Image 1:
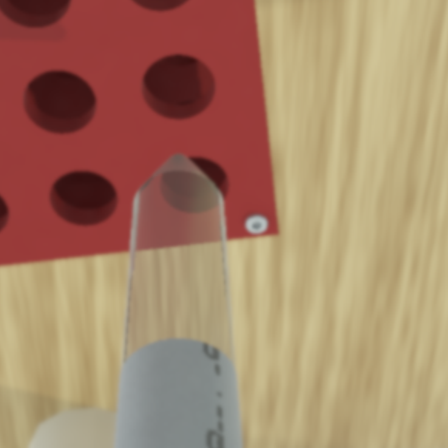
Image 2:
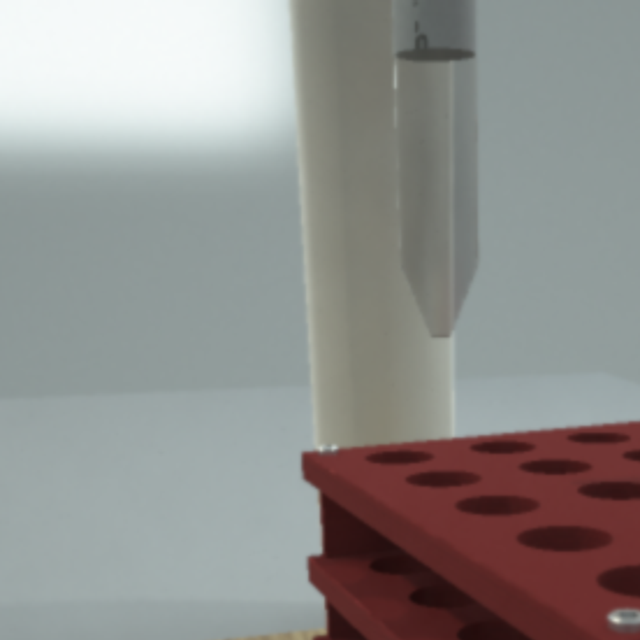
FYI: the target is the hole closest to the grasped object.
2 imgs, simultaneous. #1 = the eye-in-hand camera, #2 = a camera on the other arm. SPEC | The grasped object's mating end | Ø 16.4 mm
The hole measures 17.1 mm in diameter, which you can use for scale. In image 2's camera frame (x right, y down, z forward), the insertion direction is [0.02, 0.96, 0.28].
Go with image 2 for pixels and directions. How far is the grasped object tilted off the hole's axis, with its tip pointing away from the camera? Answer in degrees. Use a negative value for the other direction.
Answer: 0
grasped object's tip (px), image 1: (178, 162)
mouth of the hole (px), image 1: (178, 87)
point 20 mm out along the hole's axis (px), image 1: (178, 133)
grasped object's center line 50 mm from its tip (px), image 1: (178, 354)
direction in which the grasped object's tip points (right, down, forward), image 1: [0.00, -0.50, 0.86]
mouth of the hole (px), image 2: (443, 478)
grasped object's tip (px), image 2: (440, 336)
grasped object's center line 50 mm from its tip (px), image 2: (435, 81)
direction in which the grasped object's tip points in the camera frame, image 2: [0.01, 0.96, 0.28]
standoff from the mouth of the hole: 30.6 mm
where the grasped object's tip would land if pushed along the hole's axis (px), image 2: (443, 478)
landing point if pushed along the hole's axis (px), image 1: (178, 87)
